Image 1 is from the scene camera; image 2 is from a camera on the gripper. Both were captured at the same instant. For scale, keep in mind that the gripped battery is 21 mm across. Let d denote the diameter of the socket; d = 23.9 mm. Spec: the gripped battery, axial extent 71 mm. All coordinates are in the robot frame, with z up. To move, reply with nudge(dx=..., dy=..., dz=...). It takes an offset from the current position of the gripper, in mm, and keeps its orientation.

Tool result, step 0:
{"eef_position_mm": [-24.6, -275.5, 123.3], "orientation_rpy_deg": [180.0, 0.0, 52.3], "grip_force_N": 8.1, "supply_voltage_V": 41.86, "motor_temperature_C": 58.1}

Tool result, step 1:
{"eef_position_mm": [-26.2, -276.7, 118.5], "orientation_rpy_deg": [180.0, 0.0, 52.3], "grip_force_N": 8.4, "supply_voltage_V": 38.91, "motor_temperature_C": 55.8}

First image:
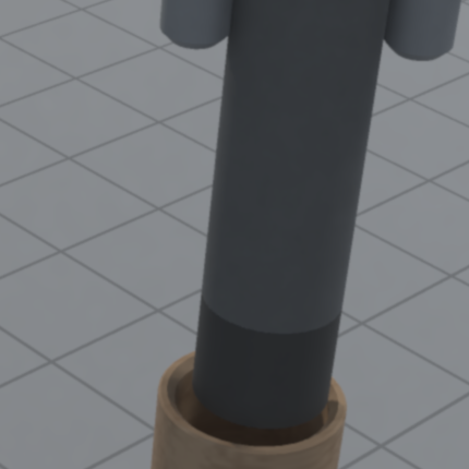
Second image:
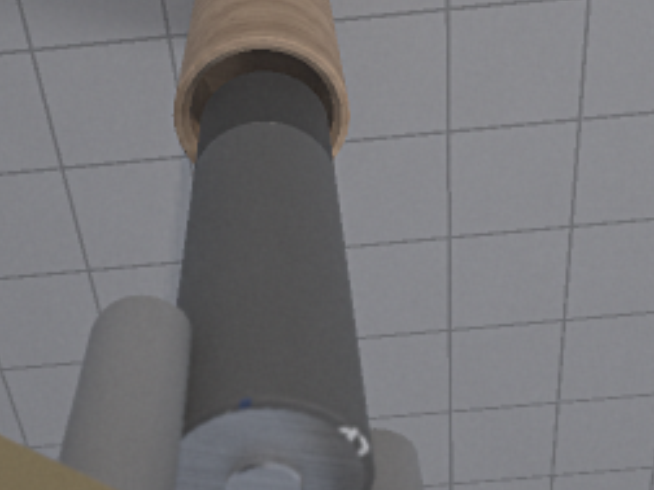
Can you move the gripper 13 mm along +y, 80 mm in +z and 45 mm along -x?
nudge(dx=-45.0, dy=13.0, dz=80.0)

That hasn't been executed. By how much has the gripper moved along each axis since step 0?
[-1.6, -1.2, -4.8]

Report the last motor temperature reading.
55.8 C
